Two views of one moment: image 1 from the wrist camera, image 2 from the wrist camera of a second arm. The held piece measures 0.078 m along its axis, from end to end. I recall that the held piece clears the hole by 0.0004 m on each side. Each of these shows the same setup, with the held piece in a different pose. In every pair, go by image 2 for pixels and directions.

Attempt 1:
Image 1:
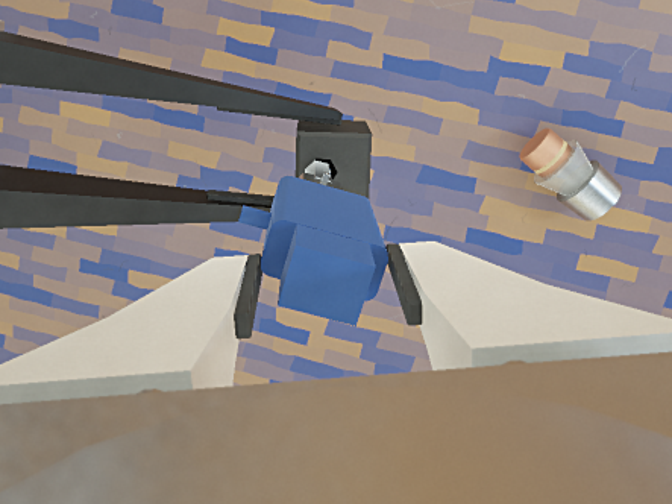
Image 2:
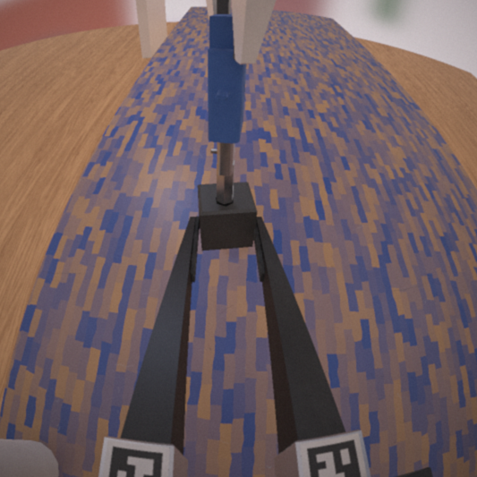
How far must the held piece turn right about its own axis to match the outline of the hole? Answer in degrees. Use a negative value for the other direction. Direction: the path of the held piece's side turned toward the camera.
14.6
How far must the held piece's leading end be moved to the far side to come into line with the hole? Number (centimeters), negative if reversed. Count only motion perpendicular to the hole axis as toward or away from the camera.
0.13
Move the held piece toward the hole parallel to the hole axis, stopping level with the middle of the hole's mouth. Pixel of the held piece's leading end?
[224, 201]
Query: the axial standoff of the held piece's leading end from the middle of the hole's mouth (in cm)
0.18

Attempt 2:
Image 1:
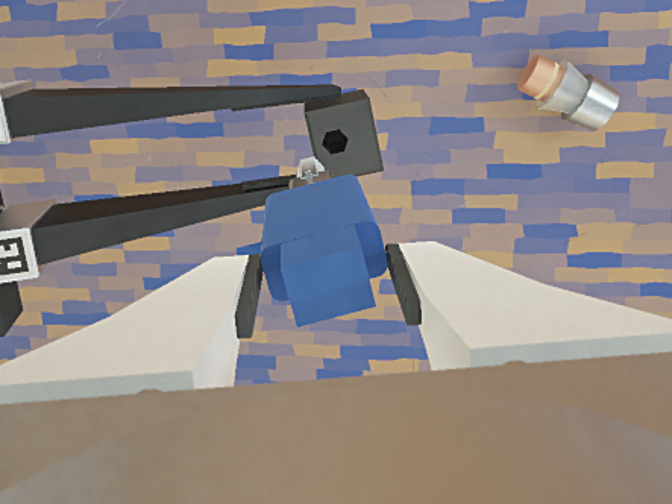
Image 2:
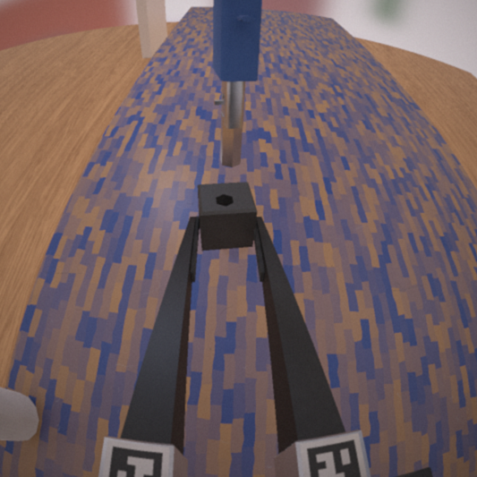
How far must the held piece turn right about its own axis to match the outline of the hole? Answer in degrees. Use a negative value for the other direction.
-1.9
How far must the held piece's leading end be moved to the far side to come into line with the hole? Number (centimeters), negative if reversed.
0.89
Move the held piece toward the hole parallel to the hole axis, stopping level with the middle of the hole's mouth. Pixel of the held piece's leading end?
[228, 213]
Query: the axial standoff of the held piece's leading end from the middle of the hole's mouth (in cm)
2.64

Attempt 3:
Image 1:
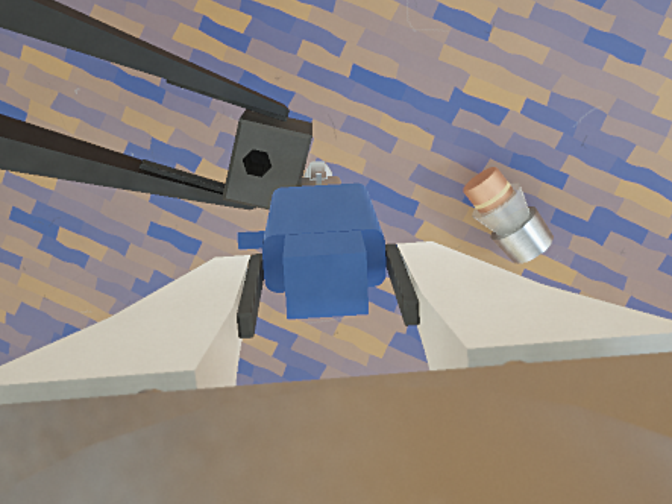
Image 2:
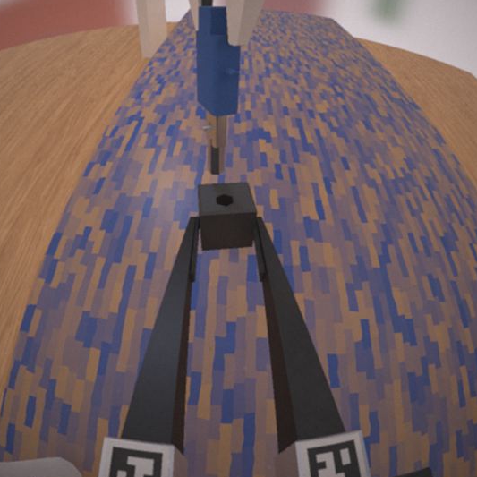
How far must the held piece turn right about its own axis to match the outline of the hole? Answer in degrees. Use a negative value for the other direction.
-16.4
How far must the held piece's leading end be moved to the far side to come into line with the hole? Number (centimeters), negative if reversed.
-1.79
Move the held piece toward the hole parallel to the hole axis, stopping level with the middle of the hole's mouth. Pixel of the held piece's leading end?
[215, 177]
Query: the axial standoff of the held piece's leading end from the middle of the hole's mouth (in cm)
0.42

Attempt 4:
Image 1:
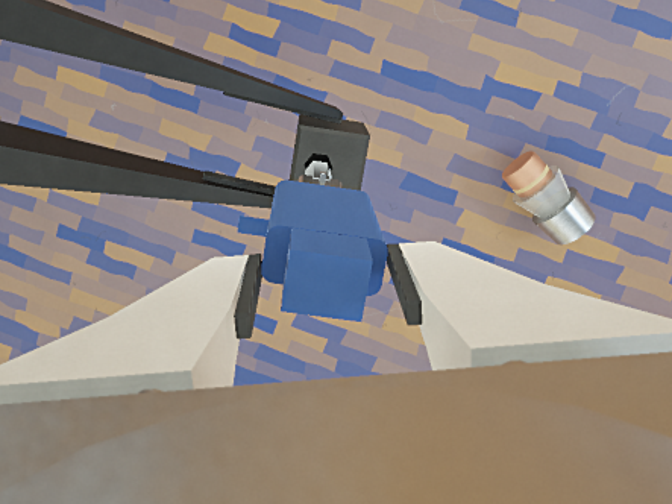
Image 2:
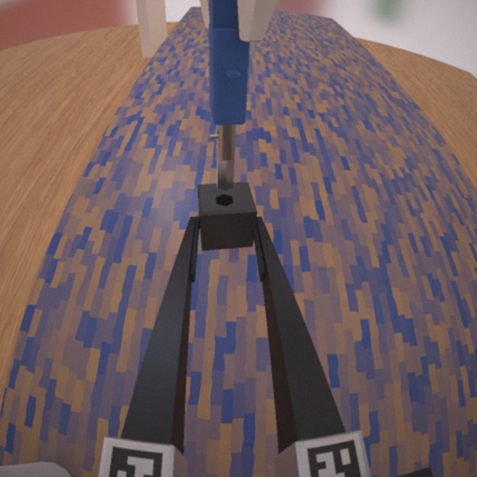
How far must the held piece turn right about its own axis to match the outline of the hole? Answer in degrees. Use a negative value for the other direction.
0.0
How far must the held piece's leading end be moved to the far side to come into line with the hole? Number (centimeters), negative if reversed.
0.02
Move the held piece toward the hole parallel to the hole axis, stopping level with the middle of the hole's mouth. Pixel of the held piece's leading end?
[224, 200]
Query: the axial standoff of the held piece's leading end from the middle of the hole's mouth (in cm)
0.87

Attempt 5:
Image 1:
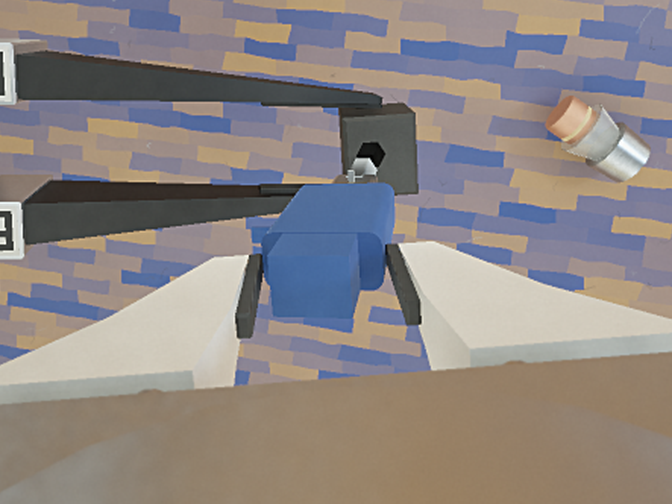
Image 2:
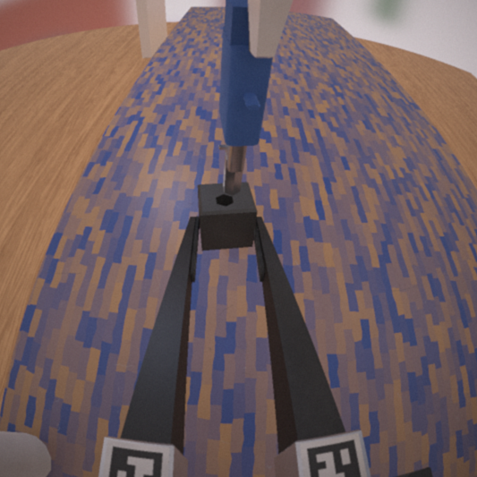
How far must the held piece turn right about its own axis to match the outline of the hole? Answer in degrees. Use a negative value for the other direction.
0.0
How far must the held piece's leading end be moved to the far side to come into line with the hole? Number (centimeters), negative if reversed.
0.29
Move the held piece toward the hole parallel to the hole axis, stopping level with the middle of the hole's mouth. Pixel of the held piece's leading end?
[230, 204]
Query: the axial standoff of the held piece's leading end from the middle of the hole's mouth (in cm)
0.89
